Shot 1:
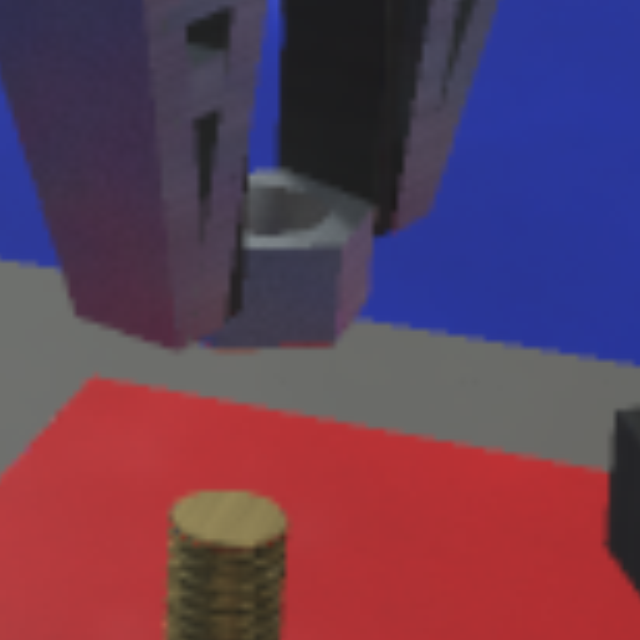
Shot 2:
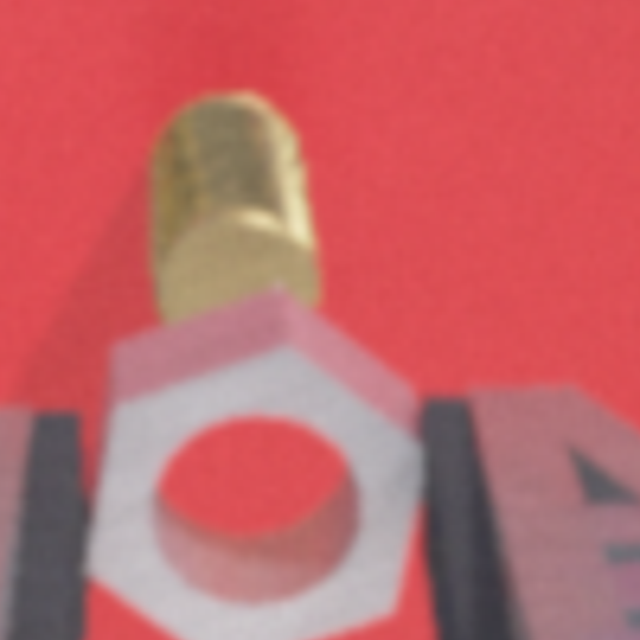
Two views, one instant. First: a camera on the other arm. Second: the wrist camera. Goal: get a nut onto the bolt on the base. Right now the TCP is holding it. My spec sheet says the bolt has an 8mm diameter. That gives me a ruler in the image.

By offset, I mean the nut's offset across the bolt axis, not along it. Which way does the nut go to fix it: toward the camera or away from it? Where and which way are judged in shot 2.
Toward the camera, 0.9 mm.
